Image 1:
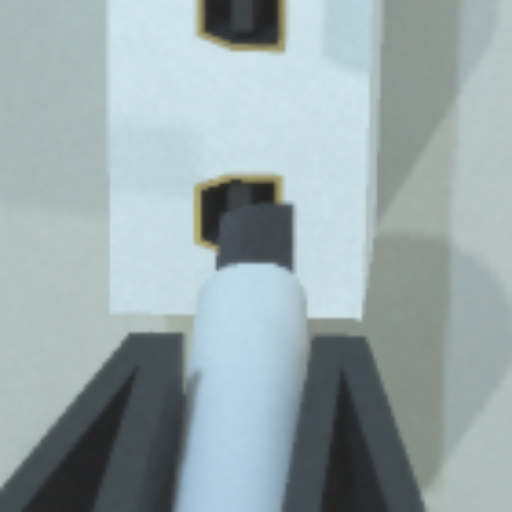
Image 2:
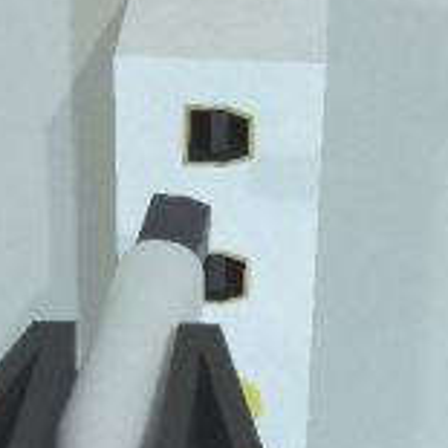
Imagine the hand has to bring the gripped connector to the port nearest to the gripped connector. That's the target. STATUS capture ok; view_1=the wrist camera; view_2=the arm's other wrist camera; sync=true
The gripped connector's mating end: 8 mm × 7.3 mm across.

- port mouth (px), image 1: (238, 215)
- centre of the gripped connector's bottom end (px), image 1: (258, 235)
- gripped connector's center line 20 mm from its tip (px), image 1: (247, 375)
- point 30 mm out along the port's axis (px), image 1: (189, 396)
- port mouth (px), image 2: (218, 136)
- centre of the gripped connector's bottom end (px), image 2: (182, 220)
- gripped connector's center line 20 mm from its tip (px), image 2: (147, 329)
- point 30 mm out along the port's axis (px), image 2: (195, 304)
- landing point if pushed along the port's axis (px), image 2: (191, 163)
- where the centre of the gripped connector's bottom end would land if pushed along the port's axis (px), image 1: (272, 177)
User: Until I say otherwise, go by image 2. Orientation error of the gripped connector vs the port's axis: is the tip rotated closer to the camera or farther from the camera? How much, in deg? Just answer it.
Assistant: 4° farther
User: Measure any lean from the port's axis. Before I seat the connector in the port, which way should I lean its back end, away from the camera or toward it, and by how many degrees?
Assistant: Away from the camera, by 4 degrees.
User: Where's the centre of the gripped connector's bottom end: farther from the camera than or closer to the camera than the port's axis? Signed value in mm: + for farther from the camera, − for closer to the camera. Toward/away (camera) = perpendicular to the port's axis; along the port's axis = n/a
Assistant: 5.1
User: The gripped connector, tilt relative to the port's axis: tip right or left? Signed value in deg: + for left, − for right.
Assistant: -6
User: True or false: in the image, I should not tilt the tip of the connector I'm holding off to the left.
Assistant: False
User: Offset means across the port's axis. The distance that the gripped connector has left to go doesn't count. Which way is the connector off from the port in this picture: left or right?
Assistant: left
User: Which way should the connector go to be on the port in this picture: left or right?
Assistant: right
